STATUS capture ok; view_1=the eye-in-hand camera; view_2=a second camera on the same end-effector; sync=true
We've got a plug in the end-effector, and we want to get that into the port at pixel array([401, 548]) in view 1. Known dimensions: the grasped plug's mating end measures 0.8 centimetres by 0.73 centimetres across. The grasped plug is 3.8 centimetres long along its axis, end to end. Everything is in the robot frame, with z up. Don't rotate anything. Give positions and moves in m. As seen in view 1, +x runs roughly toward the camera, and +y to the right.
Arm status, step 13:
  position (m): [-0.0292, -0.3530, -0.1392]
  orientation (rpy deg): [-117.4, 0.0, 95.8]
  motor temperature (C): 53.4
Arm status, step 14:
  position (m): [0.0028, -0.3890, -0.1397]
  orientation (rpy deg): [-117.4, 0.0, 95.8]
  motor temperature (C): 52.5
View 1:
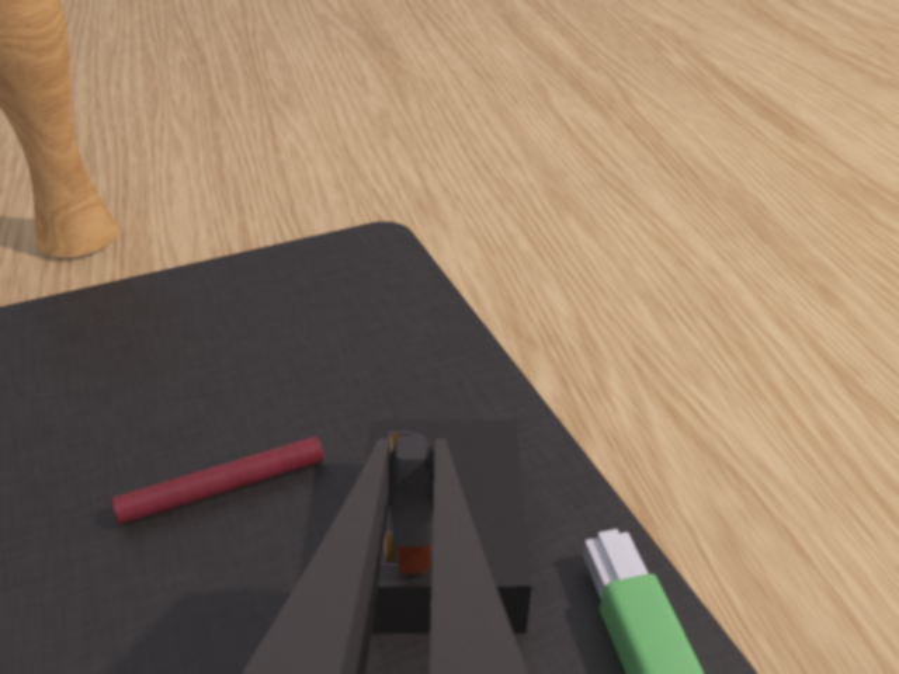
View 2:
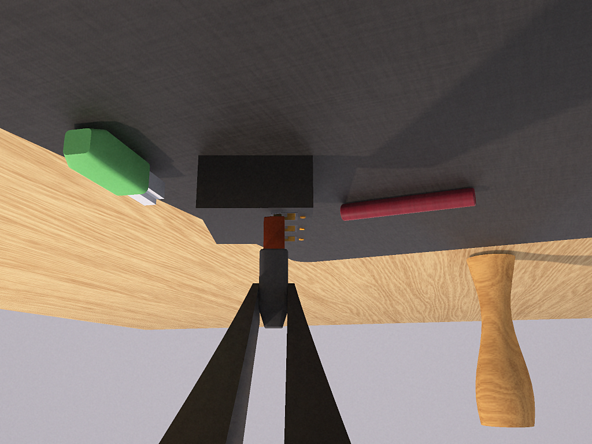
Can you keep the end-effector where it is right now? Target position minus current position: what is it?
[0.0000, 0.0000, 0.0000]

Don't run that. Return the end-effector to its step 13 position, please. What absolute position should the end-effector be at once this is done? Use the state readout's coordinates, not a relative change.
[-0.0292, -0.3530, -0.1392]

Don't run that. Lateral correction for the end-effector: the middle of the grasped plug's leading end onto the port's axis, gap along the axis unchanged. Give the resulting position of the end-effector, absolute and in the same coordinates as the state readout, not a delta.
[-0.0022, -0.3930, -0.1397]
